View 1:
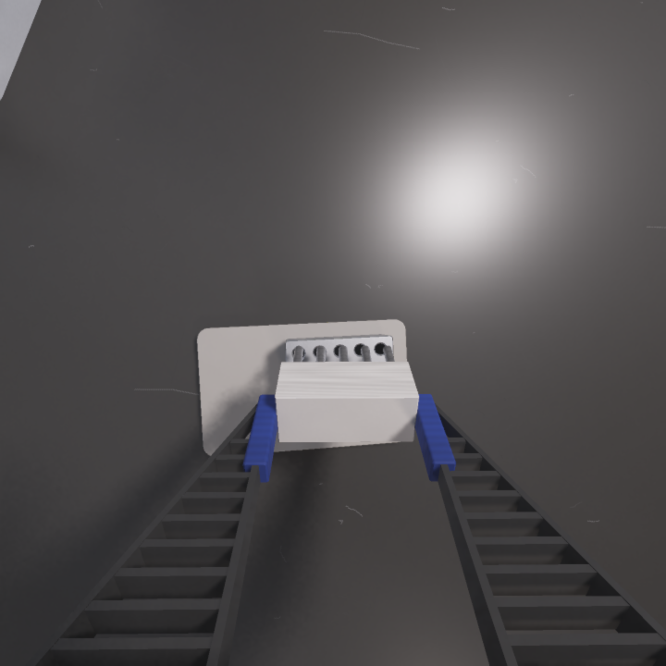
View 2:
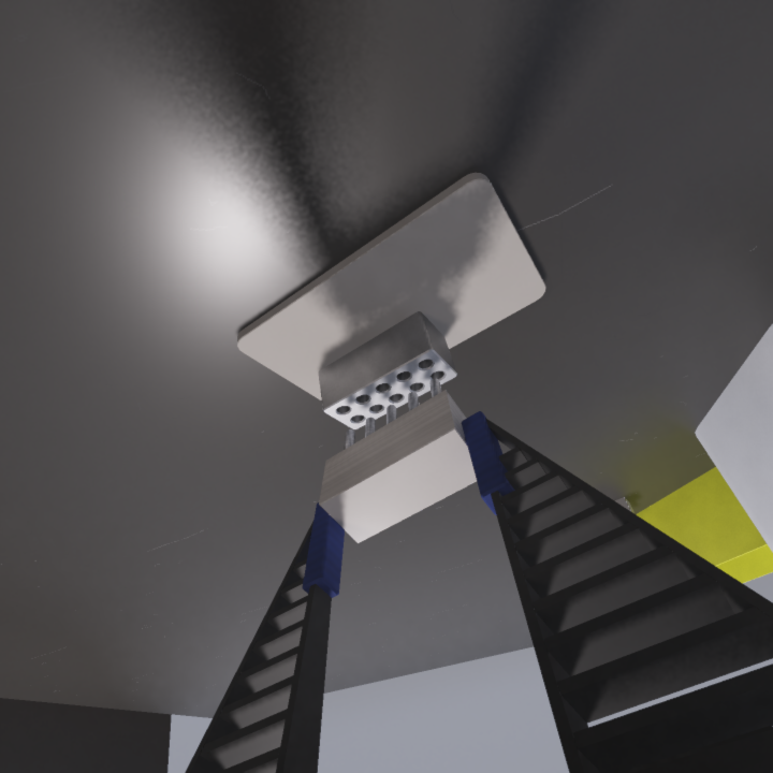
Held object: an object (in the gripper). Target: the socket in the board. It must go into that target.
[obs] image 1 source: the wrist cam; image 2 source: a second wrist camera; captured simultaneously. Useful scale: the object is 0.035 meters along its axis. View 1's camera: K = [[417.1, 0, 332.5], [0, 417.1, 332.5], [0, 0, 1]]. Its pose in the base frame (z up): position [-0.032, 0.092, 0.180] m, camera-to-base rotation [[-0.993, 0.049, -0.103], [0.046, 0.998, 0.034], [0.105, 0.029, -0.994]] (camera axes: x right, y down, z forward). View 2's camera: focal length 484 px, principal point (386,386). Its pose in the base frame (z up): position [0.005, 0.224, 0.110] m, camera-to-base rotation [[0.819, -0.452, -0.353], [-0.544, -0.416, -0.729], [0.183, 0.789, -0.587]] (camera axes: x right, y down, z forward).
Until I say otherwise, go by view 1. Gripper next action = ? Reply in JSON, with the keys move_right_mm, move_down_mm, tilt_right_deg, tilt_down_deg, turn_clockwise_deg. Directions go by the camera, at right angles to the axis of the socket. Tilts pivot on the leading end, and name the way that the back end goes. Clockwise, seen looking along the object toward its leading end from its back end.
{"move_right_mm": 0.2, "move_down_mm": 1.9, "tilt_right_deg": 5, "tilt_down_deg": -26, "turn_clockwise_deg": -1}
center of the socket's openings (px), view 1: (340,361)
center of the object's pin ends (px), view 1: (343,358)
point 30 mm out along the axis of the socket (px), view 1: (352,370)
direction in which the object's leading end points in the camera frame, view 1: [-0.01, -0.47, 0.88]
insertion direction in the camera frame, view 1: [-0.10, -0.03, 0.99]
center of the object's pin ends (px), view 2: (398,417)
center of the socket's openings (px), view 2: (389,393)
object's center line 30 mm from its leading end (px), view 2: (402,478)
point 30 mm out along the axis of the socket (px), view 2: (409,476)
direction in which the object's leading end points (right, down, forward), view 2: [-0.01, -0.47, 0.88]
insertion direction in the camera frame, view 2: [-0.18, -0.79, 0.59]
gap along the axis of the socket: 9 mm
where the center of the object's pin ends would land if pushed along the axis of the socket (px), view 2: (393,395)
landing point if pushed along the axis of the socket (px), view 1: (340,356)

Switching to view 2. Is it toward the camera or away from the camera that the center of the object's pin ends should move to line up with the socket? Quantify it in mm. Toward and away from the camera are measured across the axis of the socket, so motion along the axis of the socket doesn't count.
toward, 2 mm

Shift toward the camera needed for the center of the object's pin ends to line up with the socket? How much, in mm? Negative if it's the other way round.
2

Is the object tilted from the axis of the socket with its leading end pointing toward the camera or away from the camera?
away
